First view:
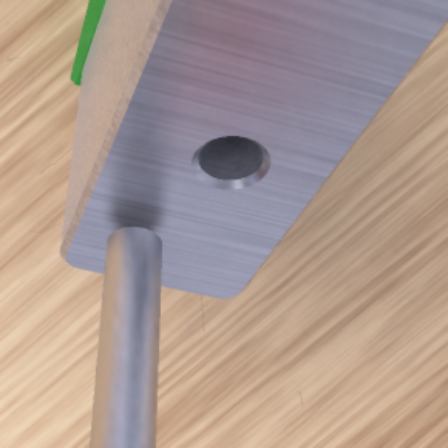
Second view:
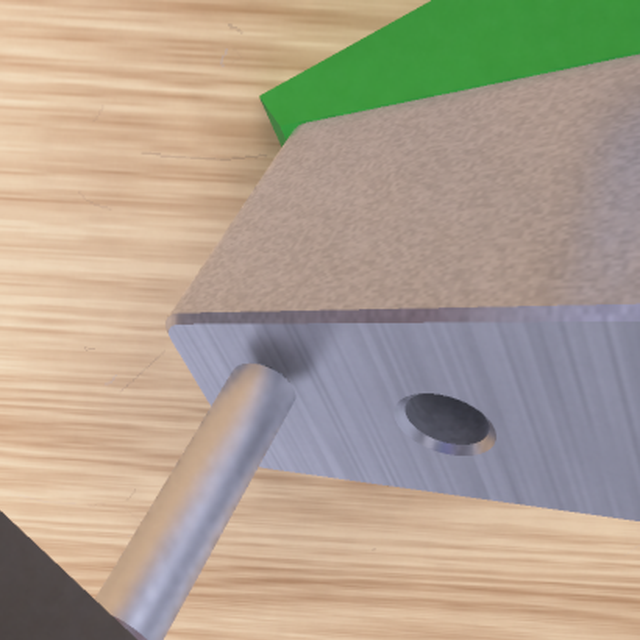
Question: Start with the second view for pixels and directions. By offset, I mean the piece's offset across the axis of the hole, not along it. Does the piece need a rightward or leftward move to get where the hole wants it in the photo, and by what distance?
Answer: Rightward, 21 mm
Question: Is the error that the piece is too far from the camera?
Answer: Yes
